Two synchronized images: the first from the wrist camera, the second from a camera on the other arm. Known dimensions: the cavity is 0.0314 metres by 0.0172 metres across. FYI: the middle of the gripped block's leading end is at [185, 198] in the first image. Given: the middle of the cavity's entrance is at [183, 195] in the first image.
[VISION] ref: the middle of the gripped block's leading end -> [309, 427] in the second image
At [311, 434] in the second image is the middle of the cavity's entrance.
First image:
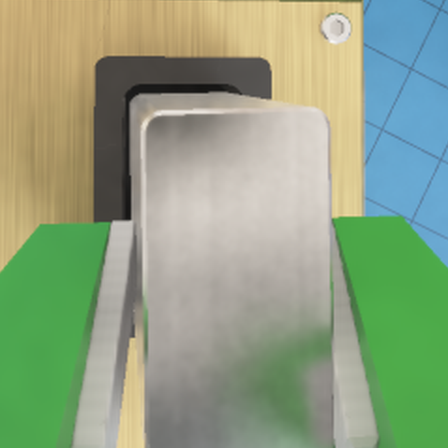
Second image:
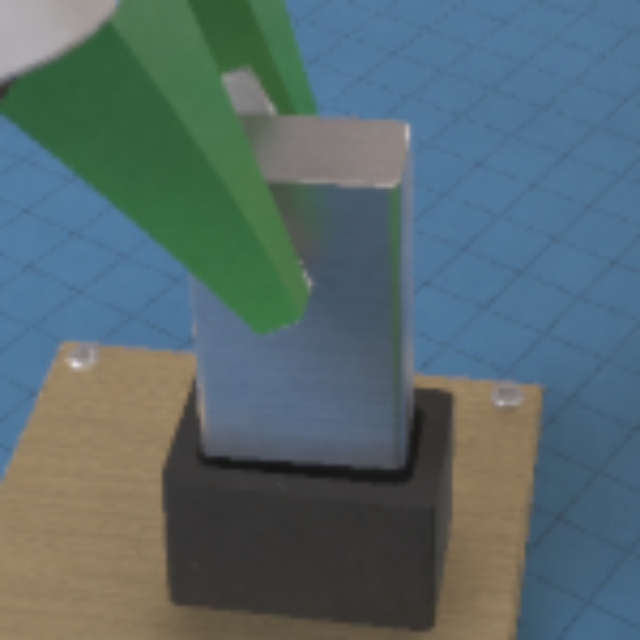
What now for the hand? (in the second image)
It's lined up and straight, so slide it straight in.
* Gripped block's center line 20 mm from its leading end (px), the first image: [200, 225]
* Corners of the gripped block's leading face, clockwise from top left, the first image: [129, 94], [236, 92], [240, 299], [132, 306]
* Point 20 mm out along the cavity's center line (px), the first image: [192, 218]
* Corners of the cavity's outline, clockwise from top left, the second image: [217, 385], [426, 405], [411, 487], [191, 465]
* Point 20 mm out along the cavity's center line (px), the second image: [309, 323]
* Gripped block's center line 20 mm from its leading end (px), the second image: [304, 318]
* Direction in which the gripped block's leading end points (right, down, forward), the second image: [0.01, 0.89, 0.46]
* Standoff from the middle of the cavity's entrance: 1.5 mm
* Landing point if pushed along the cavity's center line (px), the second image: [310, 435]
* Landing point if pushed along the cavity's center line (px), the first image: [184, 196]
